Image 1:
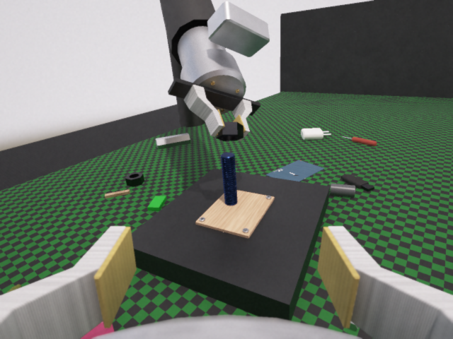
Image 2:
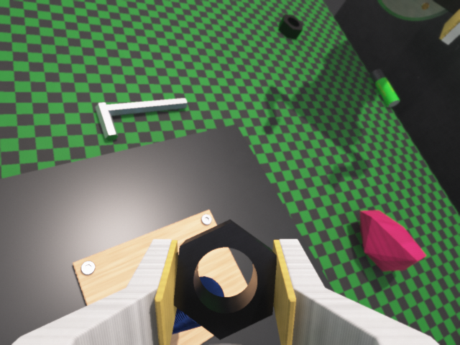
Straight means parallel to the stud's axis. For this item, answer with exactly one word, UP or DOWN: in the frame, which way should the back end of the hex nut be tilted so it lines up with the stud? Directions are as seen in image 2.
UP

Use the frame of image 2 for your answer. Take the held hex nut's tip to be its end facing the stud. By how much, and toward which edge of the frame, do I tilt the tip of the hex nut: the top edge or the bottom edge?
12° toward the bottom edge

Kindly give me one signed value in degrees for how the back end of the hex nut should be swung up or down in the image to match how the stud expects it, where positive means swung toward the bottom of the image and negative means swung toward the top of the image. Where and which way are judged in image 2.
-12°

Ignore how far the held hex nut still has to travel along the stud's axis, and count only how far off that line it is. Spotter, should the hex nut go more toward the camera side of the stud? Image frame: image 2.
Yes

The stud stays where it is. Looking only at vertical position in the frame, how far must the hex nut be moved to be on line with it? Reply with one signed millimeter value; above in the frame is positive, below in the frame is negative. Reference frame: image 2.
-5 mm

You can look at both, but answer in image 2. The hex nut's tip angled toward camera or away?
away

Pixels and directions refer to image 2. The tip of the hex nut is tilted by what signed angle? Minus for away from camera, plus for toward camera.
-31°

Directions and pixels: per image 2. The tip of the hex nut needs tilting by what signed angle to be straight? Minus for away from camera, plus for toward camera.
+31°
